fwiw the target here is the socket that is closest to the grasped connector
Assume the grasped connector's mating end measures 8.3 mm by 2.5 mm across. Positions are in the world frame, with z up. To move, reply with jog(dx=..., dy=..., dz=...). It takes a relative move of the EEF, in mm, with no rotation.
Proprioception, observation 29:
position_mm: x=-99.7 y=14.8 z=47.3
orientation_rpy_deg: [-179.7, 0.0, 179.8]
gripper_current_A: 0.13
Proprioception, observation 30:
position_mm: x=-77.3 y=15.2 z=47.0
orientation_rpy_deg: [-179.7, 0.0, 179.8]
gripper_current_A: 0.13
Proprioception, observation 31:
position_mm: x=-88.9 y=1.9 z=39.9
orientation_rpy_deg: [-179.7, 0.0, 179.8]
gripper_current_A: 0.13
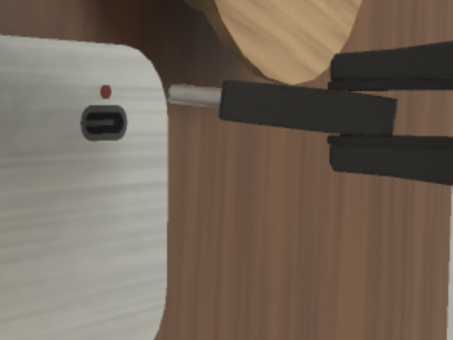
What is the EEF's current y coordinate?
1.9 mm
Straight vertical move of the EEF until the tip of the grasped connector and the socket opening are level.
jog(dx=0.0, dy=0.0, dz=-10.0)
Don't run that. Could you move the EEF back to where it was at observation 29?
jog(dx=-10.8, dy=12.9, dz=7.4)
